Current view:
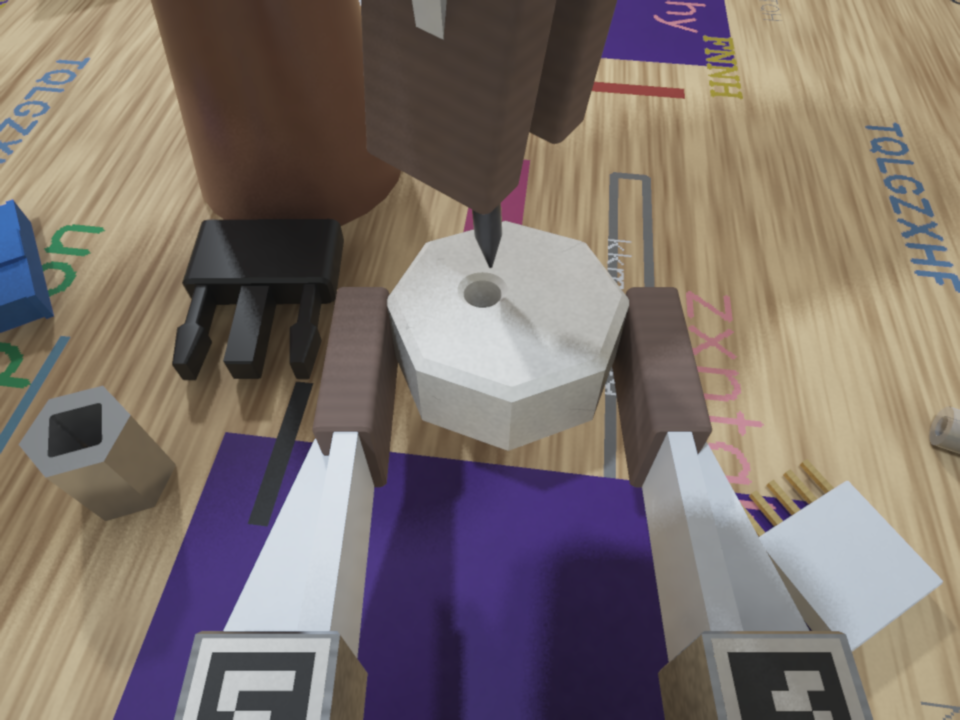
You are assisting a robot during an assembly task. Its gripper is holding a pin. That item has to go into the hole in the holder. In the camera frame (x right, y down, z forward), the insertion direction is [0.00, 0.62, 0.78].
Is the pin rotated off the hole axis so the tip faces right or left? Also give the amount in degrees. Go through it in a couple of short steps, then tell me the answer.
Tip at [490, 267]
10 mm back along its center line: [487, 218]
If it were straight, that would be at [491, 220]
The difference has a component of 4.3 px left
At about 6.33 px/mm, that's 4.3 / 6.33 = 0.7 mm
Its rear end leans asin(0.7 / 10) = 4° that way, so its tip points right
=> Right, 4°
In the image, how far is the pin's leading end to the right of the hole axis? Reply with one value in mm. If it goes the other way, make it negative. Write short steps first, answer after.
Tip at [490, 267], hole at [482, 289]
Gap along the axis ≈ 2.9 mm
Pushed straight in, it lands at [490, 279]
Its miss has a component of 7.8 px right
Scale that way ≈ 5.8 px/mm
Offset = 7.8 / 5.8 = 1.3 mm
=> 1.3
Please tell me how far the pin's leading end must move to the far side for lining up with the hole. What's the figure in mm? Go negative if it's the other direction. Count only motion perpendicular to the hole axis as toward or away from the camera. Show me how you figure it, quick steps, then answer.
Tip at [490, 267], hole at [482, 289]
Gap along the axis ≈ 2.9 mm
Pushed straight in, it lands at [490, 279]
Its miss has a component of 10.4 px to the far side
Scale that way ≈ 4.12 px/mm
Offset = 10.4 / 4.12 = 2.5 mm
=> -2.5
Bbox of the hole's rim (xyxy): [463, 276, 501, 303]
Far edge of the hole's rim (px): [482, 276]
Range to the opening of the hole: 11.0 cm
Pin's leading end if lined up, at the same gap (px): [482, 277]
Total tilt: 5°
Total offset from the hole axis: 2.9 mm
